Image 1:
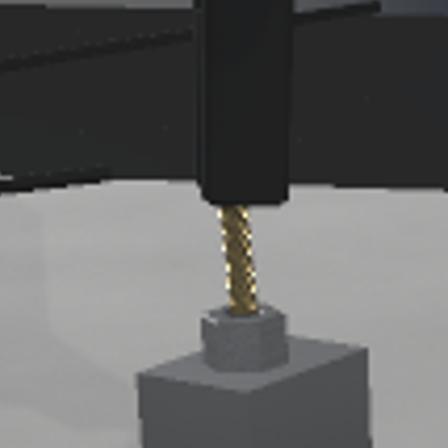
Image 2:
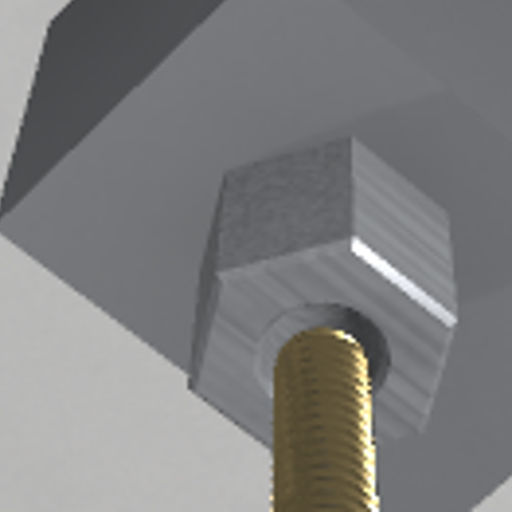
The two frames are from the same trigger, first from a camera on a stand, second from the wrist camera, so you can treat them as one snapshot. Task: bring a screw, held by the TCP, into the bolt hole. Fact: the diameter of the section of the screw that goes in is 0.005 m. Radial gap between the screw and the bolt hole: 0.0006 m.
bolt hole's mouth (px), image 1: x=243, y=312
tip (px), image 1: x=244, y=311
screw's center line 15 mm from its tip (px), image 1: x=234, y=222
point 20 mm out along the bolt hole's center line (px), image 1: x=236, y=193
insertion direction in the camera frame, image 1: [0.01, 0.91, 0.41]
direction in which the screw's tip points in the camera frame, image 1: [0.05, 0.92, 0.39]
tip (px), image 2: x=321, y=366
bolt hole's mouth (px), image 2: x=321, y=359
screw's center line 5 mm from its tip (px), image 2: x=323, y=437
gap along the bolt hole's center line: 0.0003 m
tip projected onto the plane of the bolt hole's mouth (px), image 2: x=321, y=362
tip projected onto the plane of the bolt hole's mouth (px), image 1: x=244, y=312
